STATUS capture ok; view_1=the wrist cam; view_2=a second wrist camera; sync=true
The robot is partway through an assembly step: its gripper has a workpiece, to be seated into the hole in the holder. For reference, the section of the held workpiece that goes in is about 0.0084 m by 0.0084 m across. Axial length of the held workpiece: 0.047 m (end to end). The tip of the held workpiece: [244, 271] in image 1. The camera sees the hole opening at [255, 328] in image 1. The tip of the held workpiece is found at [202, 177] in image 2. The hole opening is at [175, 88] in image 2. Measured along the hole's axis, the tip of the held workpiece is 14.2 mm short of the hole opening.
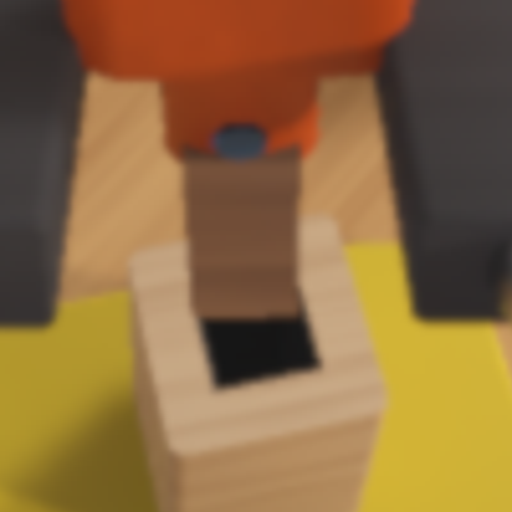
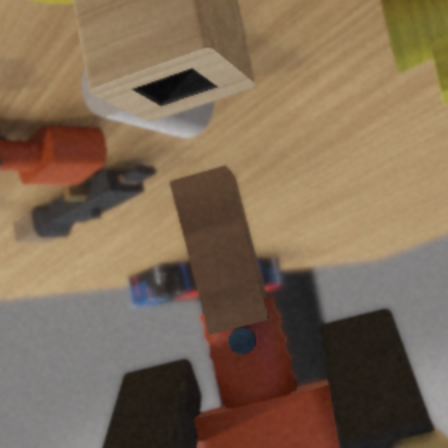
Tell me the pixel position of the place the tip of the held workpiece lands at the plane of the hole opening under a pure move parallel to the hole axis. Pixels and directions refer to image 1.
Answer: [238, 343]
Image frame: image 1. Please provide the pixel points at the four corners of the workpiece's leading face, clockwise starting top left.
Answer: [194, 229], [292, 227], [295, 315], [194, 317]
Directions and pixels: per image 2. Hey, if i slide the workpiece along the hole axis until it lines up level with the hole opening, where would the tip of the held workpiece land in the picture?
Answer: [183, 82]
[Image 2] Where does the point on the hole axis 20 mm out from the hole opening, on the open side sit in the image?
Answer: [202, 220]
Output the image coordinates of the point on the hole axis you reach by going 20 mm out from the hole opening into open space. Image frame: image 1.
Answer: [265, 223]
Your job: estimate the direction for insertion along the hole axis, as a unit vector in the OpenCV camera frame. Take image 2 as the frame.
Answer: [-0.20, -0.98, 0.10]
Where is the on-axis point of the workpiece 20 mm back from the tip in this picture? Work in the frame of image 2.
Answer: [238, 312]
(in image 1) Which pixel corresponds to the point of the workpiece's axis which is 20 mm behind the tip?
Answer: [240, 127]
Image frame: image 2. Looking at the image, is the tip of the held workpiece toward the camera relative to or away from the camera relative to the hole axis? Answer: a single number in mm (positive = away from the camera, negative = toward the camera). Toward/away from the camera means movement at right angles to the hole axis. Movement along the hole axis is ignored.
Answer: -1.6
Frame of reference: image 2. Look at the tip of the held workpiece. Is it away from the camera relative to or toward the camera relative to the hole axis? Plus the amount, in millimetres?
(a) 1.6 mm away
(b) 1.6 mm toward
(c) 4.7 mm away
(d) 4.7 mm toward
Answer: b
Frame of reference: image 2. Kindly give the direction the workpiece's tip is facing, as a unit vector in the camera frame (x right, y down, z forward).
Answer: [-0.25, -0.97, 0.02]
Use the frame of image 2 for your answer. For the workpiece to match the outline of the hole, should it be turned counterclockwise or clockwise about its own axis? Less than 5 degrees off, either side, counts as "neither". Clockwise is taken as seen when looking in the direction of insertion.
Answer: counterclockwise
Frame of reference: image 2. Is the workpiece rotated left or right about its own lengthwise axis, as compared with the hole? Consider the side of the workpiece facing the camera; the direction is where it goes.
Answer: right
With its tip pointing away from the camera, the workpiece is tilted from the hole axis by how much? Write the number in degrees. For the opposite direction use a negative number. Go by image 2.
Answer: -5
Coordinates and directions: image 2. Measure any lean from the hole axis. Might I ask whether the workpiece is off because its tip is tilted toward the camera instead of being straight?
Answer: Yes
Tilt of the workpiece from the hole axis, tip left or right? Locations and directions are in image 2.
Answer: left
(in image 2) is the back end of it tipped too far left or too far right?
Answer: right
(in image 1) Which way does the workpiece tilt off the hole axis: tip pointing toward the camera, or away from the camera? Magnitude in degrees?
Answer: 5 degrees toward
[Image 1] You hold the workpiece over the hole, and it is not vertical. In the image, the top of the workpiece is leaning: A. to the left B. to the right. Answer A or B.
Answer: A
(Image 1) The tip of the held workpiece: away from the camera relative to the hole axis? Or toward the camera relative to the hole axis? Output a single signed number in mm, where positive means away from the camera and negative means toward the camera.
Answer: -1.5
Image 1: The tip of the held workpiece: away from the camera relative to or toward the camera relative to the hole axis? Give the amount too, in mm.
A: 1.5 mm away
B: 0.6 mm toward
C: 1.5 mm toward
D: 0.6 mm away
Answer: C
